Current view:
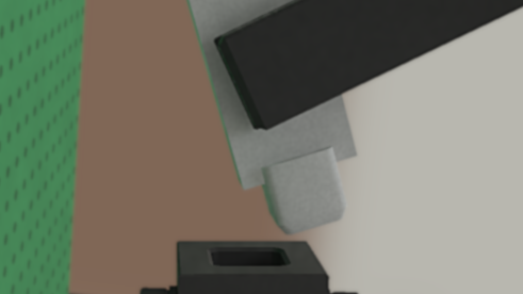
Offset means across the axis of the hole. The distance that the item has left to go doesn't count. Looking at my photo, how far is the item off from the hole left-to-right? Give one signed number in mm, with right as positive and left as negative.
+11.2 mm

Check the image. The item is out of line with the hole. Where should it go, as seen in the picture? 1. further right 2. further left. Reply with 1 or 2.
2

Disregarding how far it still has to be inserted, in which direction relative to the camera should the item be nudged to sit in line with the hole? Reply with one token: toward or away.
away

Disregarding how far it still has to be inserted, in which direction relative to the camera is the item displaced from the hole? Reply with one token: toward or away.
toward

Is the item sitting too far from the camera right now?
No

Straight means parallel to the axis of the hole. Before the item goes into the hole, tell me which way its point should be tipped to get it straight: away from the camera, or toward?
Toward

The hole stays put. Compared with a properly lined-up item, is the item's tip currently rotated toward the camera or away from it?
The tip is rotated 4° away from the camera.

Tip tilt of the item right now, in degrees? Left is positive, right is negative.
-17°
